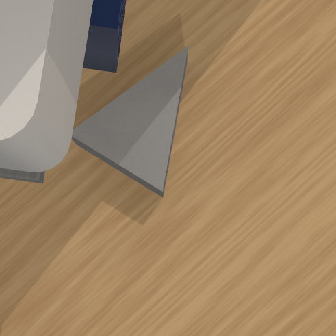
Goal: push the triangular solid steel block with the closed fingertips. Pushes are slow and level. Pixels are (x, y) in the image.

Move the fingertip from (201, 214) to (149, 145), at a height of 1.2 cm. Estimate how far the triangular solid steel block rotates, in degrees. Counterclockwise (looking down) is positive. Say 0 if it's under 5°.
-28
